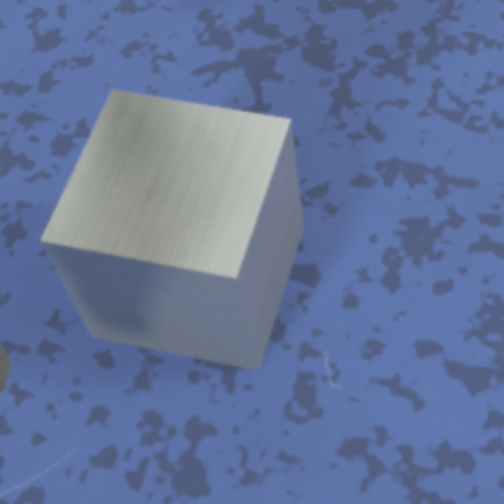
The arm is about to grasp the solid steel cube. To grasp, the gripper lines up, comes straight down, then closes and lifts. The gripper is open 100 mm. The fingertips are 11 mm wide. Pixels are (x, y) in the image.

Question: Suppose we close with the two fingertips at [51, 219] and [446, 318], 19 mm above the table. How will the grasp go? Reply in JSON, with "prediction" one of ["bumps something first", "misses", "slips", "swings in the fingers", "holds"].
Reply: {"prediction": "holds"}
